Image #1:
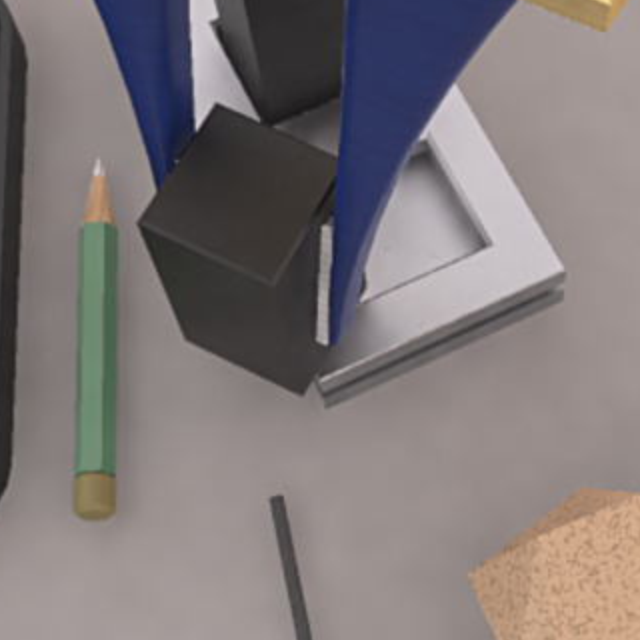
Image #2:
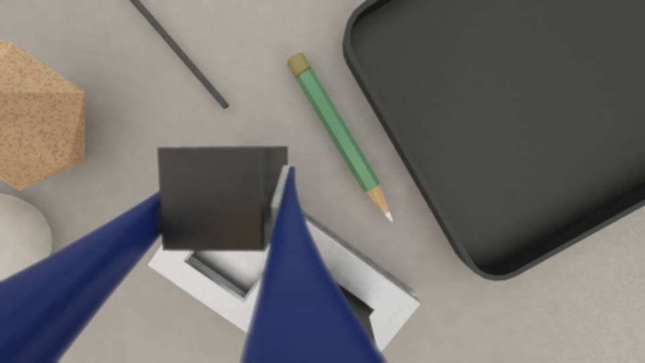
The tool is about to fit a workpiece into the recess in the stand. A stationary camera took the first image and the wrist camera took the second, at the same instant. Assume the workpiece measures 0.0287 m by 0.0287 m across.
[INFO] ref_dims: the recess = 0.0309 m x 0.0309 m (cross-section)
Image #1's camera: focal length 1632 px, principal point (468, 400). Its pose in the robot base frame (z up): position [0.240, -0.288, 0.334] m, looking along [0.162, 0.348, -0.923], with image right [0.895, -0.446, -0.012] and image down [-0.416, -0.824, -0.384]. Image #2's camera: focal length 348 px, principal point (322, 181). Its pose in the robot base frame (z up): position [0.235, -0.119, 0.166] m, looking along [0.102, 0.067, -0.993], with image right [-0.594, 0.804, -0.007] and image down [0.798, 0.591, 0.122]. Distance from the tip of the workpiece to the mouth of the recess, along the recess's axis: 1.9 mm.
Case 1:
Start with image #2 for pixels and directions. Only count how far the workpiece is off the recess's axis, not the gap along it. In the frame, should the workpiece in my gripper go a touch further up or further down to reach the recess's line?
down
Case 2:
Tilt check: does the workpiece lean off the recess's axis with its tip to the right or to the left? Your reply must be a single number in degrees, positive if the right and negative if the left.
1
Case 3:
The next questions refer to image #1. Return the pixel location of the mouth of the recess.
(393, 215)
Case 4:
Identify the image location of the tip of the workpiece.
(277, 315)
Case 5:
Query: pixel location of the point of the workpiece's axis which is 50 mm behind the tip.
(247, 204)
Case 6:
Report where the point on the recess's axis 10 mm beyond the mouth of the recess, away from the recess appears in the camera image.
(391, 193)
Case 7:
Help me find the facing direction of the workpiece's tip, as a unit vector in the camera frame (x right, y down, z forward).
[0.00, 0.36, 0.93]
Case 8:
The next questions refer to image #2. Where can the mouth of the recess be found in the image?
(234, 253)
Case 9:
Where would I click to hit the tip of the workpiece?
(255, 179)
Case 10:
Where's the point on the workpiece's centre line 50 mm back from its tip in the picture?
(217, 197)
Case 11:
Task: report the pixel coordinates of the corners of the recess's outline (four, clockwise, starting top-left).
(225, 206), (282, 246), (243, 299), (186, 260)
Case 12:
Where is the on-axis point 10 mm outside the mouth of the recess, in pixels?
(228, 261)
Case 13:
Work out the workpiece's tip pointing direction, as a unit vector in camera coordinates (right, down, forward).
[0.02, -0.11, 0.99]
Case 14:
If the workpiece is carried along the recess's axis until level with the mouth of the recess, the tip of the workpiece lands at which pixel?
(256, 179)
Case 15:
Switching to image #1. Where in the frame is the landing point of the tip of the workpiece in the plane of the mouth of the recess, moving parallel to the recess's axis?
(278, 319)
